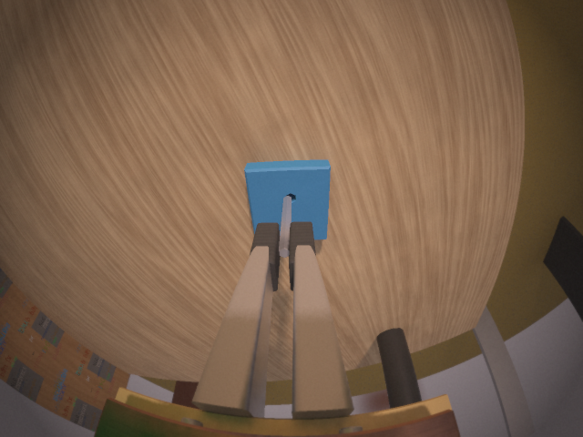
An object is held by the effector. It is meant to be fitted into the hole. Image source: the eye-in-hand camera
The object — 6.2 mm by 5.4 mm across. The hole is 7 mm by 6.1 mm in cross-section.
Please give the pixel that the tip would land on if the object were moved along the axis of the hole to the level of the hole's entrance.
(287, 198)
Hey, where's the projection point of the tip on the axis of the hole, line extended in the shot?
(290, 199)
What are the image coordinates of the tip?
(287, 199)
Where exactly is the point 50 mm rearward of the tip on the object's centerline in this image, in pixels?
(285, 243)
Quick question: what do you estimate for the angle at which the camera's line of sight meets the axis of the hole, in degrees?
30°
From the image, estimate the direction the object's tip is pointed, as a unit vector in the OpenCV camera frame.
[0.01, -0.52, 0.86]
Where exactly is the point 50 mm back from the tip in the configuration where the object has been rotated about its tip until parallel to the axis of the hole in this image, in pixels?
(286, 250)
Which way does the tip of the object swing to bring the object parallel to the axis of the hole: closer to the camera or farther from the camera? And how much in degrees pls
closer, 5°
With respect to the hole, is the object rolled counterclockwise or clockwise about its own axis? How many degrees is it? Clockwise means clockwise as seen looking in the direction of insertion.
Unclear from this view: probably between 16° clockwise and 14° counterclockwise. I'd look again from closer, or from another side.
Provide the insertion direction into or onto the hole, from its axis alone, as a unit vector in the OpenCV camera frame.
[0.00, -0.59, 0.81]
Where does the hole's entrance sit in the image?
(290, 198)
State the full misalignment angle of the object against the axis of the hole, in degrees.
5°
